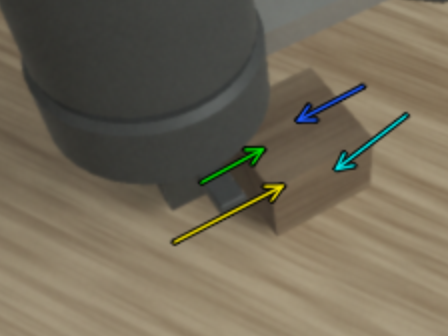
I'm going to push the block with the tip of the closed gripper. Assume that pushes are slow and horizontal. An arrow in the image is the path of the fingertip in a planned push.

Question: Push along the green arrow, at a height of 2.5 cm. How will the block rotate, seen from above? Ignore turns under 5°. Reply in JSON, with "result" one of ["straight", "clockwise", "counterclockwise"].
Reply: {"result": "straight"}

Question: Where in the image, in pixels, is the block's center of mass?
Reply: [294, 151]

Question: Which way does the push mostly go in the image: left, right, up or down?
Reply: right

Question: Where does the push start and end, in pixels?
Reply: From [201, 182] to [262, 149]
